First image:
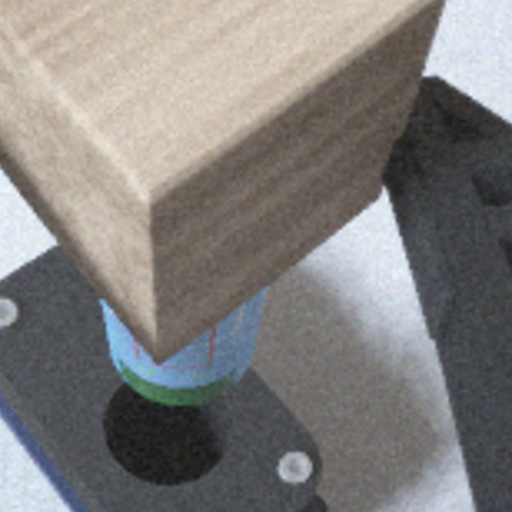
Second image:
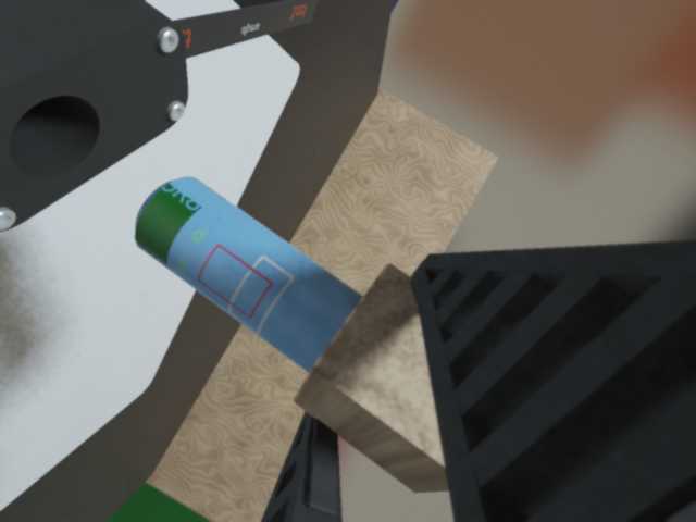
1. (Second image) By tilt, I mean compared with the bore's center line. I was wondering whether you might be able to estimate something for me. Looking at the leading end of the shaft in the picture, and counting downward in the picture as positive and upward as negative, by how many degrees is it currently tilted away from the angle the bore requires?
+2°

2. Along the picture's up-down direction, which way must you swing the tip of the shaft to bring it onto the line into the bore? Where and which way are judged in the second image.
Upward

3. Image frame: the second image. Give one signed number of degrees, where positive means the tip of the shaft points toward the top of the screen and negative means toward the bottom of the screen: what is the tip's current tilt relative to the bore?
-2

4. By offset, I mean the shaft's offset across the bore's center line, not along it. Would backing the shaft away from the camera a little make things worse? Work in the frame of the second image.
Yes

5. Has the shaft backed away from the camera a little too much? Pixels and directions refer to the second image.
Yes

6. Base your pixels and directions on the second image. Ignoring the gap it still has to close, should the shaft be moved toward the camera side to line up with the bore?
Yes
